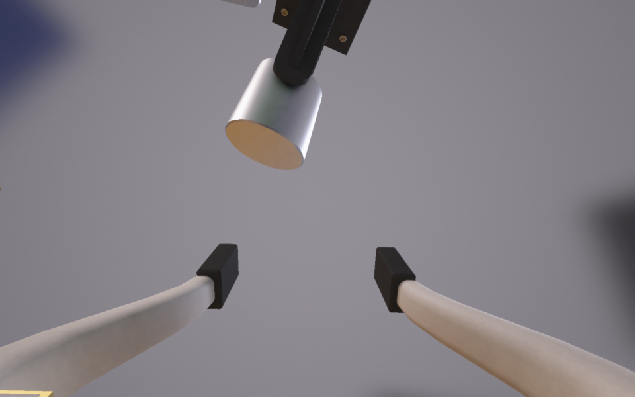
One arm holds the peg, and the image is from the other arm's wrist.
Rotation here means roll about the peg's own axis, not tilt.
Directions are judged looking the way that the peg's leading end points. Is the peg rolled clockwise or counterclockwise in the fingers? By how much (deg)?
9° counterclockwise
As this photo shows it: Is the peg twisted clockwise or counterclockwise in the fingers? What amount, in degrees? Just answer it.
9° clockwise
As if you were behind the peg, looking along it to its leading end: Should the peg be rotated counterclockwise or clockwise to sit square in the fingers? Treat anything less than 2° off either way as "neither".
Clockwise
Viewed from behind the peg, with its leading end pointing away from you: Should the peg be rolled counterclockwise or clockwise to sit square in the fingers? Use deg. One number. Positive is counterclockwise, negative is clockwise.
-9
